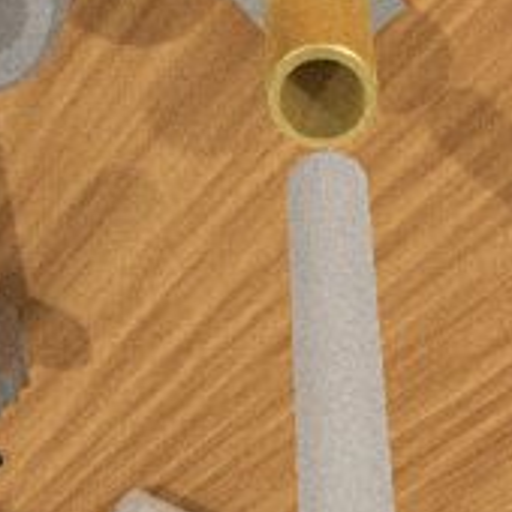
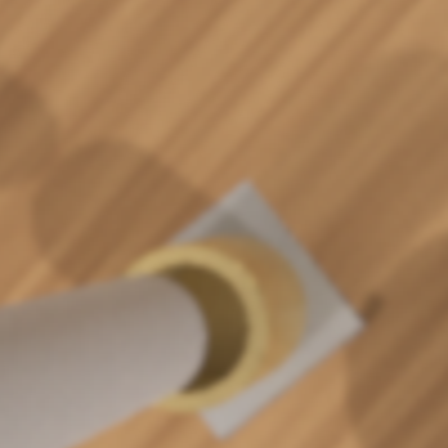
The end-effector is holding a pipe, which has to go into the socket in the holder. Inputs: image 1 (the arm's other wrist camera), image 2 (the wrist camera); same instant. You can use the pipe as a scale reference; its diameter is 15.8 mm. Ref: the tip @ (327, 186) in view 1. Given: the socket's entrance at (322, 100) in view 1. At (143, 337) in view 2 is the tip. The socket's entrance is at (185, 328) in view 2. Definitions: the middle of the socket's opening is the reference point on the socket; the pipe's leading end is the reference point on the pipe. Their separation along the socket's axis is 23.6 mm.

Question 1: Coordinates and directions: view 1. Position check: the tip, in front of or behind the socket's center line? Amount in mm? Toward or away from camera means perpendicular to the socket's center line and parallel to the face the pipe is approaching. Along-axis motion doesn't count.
Behind, 0.9 mm
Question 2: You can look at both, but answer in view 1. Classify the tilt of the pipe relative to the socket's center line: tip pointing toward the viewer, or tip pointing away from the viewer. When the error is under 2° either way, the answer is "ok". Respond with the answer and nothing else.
ok
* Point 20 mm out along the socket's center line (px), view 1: (326, 169)
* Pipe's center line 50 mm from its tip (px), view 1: (339, 390)
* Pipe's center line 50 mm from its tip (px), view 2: (18, 384)
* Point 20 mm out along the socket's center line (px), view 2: (150, 341)
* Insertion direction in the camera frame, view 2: [0.10, 0.00, 1.00]
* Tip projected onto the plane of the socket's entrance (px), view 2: (185, 321)
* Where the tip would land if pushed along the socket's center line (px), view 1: (322, 104)
